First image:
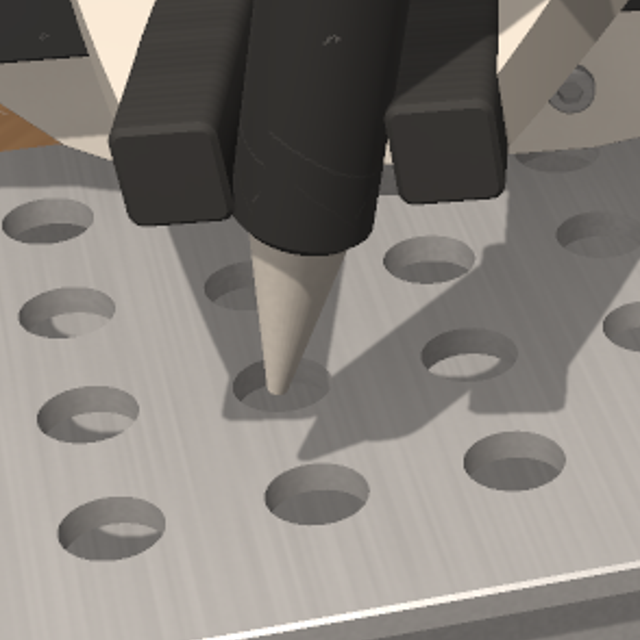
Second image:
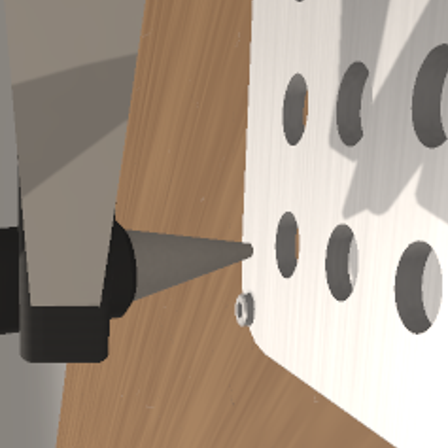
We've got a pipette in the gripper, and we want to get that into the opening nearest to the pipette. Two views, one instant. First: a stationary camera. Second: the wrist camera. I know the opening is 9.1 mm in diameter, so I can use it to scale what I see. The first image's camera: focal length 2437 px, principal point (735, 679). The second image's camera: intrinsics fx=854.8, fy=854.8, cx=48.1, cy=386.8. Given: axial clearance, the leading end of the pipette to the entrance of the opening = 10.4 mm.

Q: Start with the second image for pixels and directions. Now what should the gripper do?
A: Swing the pipette's back end 5° toward the top of the picture and 11° away from the viewer, pivoting on its leading end. Move the pipette 1.8 mm toward the bottom of the picture and 1.9 mm toward the viewer. Then slide it straight in.
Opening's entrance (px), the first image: (317, 493)
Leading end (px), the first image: (277, 389)
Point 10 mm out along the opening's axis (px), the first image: (306, 399)
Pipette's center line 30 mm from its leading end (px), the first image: (322, 73)
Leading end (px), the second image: (249, 250)
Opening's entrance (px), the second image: (341, 262)
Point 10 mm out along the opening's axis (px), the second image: (258, 265)
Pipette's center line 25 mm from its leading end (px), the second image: (48, 275)
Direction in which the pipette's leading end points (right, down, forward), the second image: [0.95, -0.15, 0.26]
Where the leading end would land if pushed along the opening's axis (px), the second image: (334, 247)
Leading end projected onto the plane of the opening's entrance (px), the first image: (289, 487)
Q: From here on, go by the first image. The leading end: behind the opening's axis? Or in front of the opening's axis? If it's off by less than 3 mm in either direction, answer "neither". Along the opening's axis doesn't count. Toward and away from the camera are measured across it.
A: neither
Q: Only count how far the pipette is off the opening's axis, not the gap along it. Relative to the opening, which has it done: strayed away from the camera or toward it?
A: away
